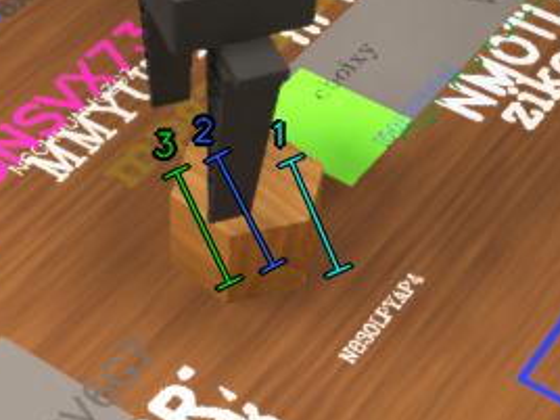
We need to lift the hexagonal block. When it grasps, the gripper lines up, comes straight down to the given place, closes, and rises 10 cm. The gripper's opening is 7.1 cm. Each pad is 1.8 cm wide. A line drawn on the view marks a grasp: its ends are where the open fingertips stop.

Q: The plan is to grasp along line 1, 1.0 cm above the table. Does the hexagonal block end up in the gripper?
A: No.
